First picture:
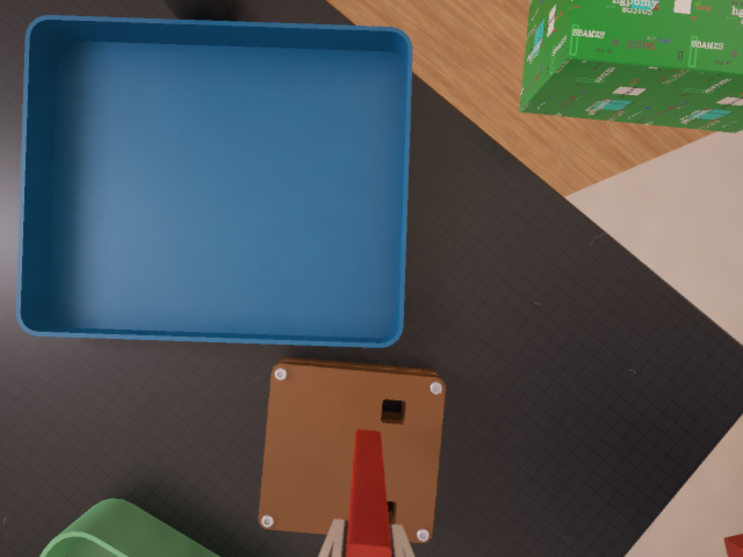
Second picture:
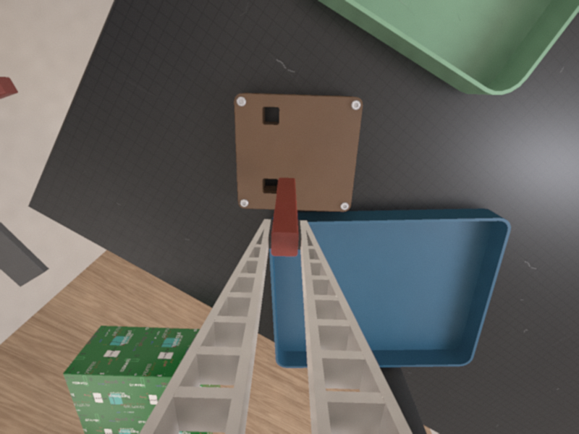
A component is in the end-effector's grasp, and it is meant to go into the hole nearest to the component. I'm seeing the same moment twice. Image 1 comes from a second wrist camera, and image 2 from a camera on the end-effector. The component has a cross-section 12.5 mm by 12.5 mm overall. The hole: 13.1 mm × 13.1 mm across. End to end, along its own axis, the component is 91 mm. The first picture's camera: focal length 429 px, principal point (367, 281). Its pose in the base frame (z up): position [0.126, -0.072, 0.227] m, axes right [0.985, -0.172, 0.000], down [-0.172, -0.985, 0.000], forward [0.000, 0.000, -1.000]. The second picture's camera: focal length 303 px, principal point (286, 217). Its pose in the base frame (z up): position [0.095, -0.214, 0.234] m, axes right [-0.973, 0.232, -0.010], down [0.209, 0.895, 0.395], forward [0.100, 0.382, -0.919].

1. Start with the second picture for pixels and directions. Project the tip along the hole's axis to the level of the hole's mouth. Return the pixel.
(286, 176)
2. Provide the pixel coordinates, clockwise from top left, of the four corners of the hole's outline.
(262, 178), (278, 178), (278, 193), (262, 193)
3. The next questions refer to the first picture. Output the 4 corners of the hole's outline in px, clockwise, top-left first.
(382, 398), (406, 401), (404, 424), (380, 422)
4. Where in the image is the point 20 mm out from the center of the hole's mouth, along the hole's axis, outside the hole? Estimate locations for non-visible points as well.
(395, 424)
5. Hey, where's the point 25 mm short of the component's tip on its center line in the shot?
(367, 464)
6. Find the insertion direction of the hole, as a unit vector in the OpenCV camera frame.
[0.00, 0.00, 1.00]
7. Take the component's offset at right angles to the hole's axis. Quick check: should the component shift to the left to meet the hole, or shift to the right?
It should shift to the right.
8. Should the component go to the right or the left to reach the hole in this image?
The right
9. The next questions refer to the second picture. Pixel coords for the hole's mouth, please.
(270, 186)
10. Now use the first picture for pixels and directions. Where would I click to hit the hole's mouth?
(393, 411)
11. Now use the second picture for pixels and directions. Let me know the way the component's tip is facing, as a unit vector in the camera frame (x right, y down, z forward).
[0.01, -0.39, 0.92]
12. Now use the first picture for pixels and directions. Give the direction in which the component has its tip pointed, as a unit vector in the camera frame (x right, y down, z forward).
[0.00, 0.00, 1.00]
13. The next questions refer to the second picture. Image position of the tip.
(286, 185)
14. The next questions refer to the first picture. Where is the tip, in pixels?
(367, 442)
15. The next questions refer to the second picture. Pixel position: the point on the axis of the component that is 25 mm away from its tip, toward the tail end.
(286, 197)
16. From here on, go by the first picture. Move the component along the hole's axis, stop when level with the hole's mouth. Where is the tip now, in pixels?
(367, 425)
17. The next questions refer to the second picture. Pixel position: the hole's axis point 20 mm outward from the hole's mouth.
(268, 193)
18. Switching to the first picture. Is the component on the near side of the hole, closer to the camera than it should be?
No
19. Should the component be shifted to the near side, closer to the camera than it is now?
Yes
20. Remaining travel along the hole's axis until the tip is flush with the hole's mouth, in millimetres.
25.5 mm
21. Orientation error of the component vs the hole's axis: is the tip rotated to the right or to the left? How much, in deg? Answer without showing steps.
0.0°
